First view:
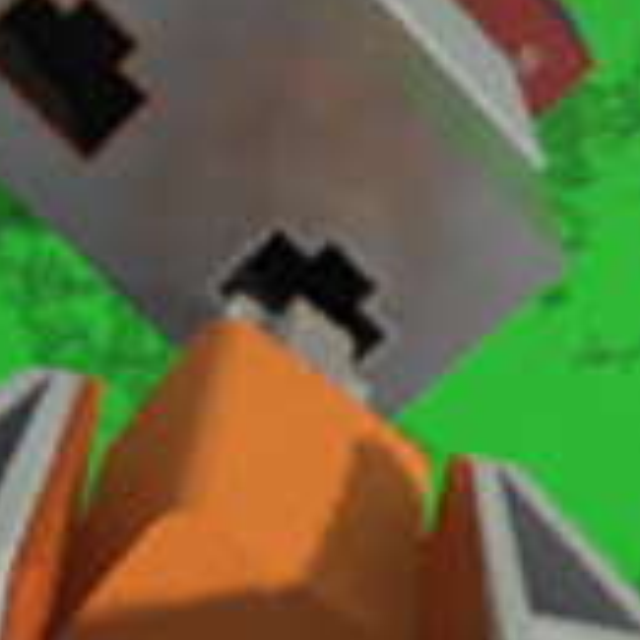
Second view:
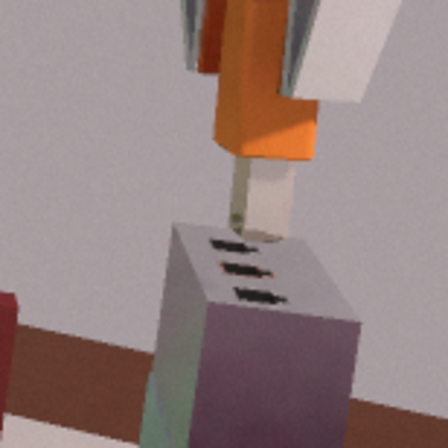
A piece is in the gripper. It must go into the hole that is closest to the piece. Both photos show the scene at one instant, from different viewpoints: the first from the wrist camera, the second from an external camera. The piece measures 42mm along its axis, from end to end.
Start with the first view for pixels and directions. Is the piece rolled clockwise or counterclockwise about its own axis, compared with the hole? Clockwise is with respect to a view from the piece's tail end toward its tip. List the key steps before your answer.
Across its tip, its midline runs from (214, 325) to (342, 418)
Matched to the hole, that would run from (221, 317) to (334, 426)
So it's rolled about 8° counterclockwise
Answer: Counterclockwise
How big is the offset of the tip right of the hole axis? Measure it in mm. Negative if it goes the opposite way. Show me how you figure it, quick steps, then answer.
Tip at (278, 372), hole at (302, 311)
Gap along the axis ≈ 10.5 mm
Pushed straight in, it lands at (284, 325)
Its miss has a component of 16.1 px left
Scale that way ≈ 12.98 px/mm
Offset = 16.1 / 12.98 = 1.2 mm
Answer: -1.2
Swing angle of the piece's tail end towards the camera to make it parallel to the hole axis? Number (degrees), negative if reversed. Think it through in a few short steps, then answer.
If it were straight, the piece would be seen about 20° from end-on
It's seen about 23° from end-on
Its tail end leans 23 - 20 = 3° farther from the camera, so its tip points closer to the camera
Answer: 3
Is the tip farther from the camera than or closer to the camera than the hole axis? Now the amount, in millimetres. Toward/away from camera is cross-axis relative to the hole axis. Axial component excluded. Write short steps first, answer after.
The first view: tip at (278, 372), hole at (302, 311)
The second view: tip at (253, 235), hole at (255, 296)
Let g be the gap along the axis, d the offset away from the first view's camera, and s the offset to the right in the first view
s ≈ -1.2 mm
In the first view it looks 4.5 mm out along the axis: 0.32 g + 0.95 d + 0.01 s = 4.5
In the second view it looks 10.3 mm out along the axis: 0.99 g - 0.13 d - 0.12 s = 10.3
Solving: g = 10.4 mm, d = 1.2 mm
Answer: Farther, 1.2 mm
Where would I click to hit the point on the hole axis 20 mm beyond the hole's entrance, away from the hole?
(293, 406)
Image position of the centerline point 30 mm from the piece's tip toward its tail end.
(246, 572)
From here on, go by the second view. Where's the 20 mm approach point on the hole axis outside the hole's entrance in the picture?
(271, 184)
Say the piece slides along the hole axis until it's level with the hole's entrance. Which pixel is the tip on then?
(245, 294)
